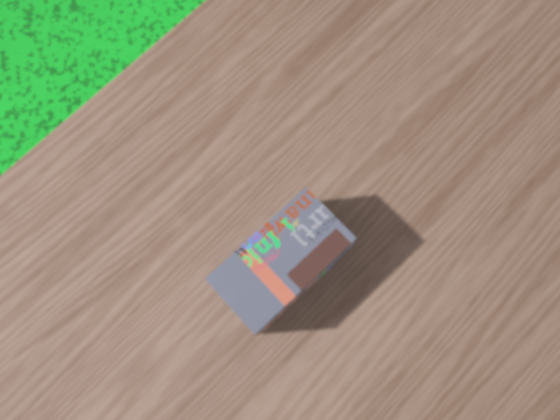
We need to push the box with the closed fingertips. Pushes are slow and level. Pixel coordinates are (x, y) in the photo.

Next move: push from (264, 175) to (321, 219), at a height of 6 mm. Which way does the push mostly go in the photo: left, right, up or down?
right

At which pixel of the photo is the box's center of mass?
(282, 262)

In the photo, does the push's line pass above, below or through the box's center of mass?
Above it

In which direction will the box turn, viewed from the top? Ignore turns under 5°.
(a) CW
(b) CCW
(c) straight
a
